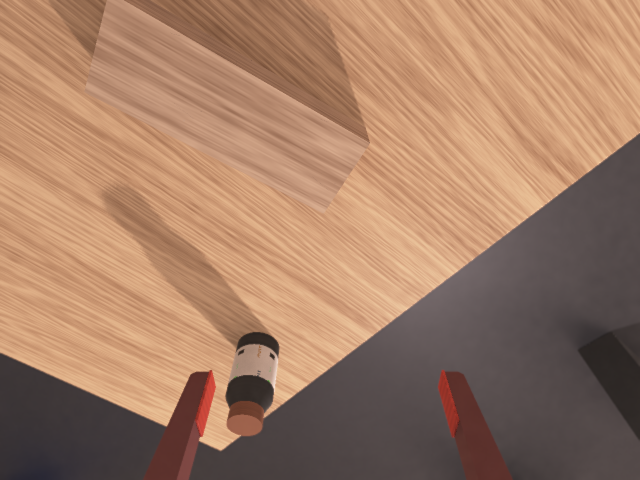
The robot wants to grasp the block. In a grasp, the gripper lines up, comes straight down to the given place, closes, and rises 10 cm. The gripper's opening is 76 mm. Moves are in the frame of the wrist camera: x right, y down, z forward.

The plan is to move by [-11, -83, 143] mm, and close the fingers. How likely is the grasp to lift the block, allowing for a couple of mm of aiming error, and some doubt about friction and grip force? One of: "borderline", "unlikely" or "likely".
unlikely
